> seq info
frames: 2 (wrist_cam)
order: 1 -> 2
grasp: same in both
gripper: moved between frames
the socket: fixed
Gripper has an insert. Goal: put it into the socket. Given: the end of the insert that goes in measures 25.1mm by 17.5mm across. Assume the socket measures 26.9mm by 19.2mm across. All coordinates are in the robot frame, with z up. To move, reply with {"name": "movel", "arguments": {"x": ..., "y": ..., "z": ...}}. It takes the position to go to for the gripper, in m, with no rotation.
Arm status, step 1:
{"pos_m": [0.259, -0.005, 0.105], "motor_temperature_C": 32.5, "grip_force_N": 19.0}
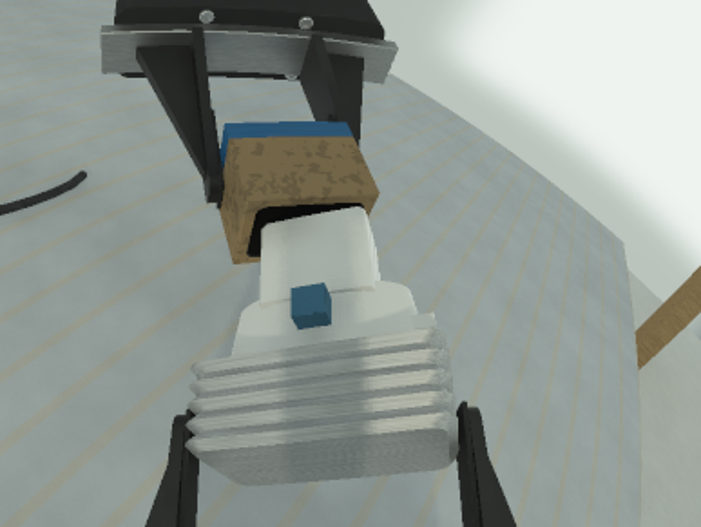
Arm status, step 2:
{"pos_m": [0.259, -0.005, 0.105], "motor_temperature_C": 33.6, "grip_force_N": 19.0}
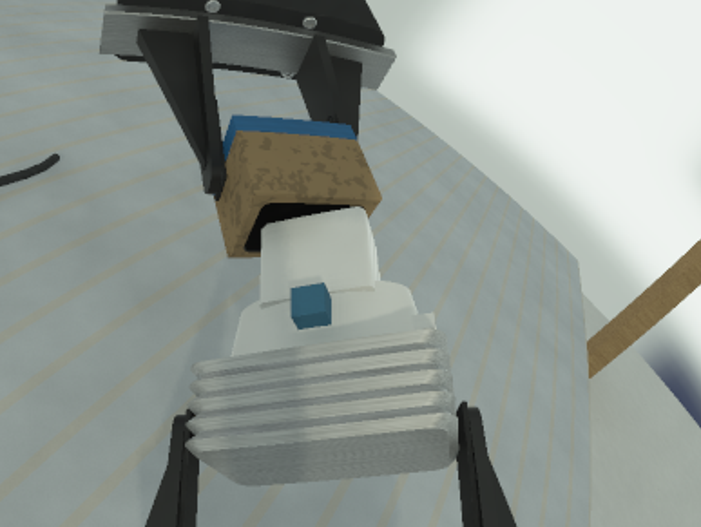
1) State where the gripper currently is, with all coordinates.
[0.259, -0.005, 0.105]

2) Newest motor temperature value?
33.6 C

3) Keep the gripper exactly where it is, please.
{"name": "movel", "arguments": {"x": 0.259, "y": -0.005, "z": 0.105}}
